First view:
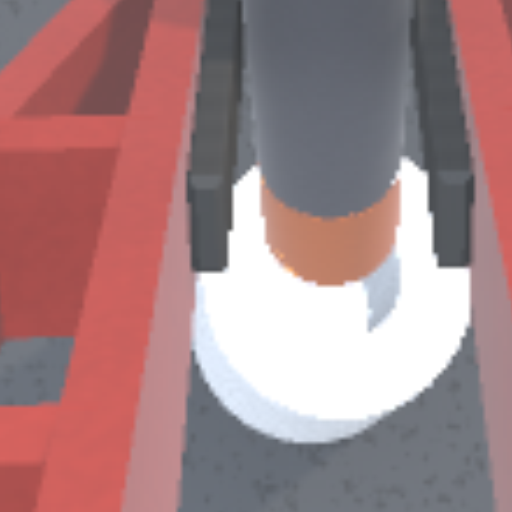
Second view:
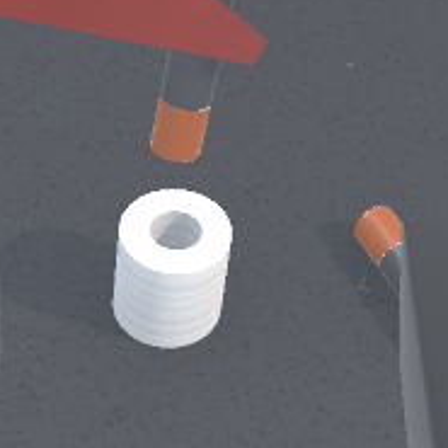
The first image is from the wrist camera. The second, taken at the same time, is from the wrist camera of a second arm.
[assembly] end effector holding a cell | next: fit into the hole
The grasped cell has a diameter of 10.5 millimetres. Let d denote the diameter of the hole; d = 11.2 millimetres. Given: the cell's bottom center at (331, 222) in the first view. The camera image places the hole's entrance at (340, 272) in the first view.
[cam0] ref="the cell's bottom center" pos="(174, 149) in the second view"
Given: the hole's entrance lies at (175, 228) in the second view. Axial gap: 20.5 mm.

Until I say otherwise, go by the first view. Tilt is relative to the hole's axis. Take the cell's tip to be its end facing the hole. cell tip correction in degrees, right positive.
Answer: -7

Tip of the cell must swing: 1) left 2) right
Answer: 1

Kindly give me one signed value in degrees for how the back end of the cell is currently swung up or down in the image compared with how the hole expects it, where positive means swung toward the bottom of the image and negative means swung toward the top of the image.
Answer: -13°

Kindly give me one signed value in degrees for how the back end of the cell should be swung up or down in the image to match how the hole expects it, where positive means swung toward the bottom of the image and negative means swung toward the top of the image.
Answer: +13°
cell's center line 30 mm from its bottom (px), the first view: (327, 20)
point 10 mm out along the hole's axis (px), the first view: (355, 250)
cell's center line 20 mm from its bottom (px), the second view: (192, 64)
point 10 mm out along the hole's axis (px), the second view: (179, 195)
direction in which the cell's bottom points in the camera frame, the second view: [-0.22, 0.91, 0.35]
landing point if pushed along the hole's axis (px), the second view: (167, 218)
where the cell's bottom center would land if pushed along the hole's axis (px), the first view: (302, 270)

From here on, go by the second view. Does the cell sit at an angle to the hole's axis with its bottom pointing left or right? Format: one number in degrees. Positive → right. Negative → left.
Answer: -5

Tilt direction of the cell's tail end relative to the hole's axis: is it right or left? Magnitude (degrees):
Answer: right, 5°
